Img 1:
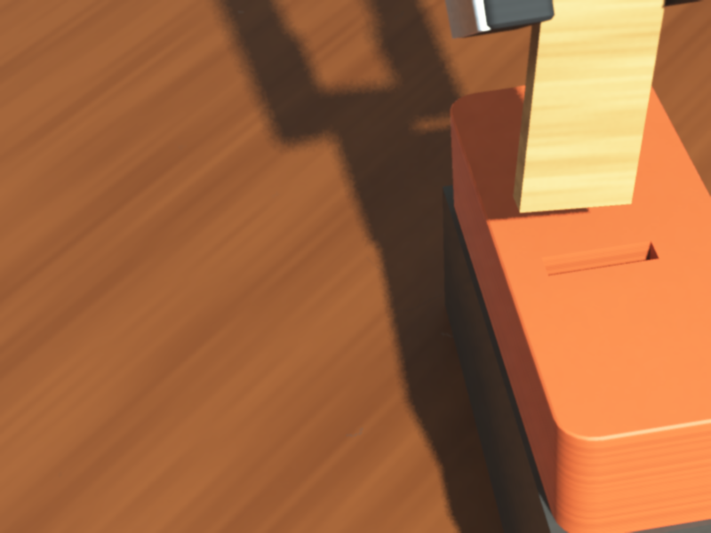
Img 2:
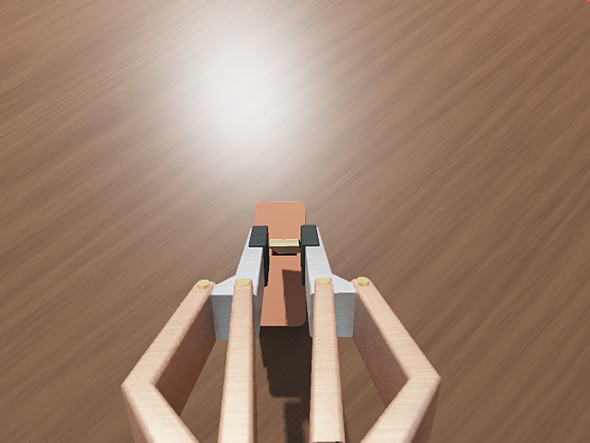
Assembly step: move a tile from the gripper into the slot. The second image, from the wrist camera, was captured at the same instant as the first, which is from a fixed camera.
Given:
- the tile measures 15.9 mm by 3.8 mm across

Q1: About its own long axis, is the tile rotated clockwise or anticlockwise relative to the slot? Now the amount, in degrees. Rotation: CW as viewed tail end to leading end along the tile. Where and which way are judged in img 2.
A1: 1 degree anticlockwise
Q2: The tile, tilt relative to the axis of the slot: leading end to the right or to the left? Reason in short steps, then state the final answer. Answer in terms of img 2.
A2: Leading end at (291, 250)
30 mm back along its center line: (285, 245)
If it were straight, that would be at (291, 243)
The difference has a component of 5.8 px to the left
At about 1.86 px/mm, that's 5.8 / 1.86 = 3.1 mm
Its tail end leans asin(3.1 / 30) = 6° that way, so its leading end points to the right
Answer: Right
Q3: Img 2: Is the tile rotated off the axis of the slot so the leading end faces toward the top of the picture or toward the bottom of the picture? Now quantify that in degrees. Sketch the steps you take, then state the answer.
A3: Leading end at (291, 250)
30 mm back along its center line: (285, 245)
If it were straight, that would be at (291, 243)
The difference has a component of 1.3 px toward the bottom of the picture
At about 1.85 px/mm, that's 1.3 / 1.85 = 0.7 mm
Its tail end leans asin(0.7 / 30) = 1° that way, so its leading end points toward the top of the picture
Answer: 1 degree up
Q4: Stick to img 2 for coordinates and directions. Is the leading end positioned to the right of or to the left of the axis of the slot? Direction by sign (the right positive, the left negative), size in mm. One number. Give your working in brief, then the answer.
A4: Leading end at (291, 250), slot at (284, 252)
Gap along the axis ≈ 11.4 mm
Pushed straight in, it lands at (291, 252)
Its miss has a component of 6.8 px to the right
Scale that way ≈ 1.54 px/mm
Offset = 6.8 / 1.54 = 4.4 mm
Answer: 4.4
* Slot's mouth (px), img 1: (600, 258)
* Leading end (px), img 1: (571, 201)
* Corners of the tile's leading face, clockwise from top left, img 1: (513, 197), (622, 189), (630, 204), (519, 213)
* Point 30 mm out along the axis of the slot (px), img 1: (606, 85)
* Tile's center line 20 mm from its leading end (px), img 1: (588, 77)
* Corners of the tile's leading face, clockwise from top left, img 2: (278, 247), (303, 246), (304, 253), (278, 253)
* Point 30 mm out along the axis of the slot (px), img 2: (283, 246)
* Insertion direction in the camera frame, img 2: [-0.01, 0.20, 0.98]
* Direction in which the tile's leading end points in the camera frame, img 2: [0.09, 0.17, 0.98]
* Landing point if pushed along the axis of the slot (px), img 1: (570, 263)
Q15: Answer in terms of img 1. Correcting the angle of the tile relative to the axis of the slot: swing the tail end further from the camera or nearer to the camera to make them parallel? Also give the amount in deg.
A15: 3 degrees nearer
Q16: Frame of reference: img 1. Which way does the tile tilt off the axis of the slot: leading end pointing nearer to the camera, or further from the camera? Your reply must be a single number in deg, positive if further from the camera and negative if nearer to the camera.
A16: -3
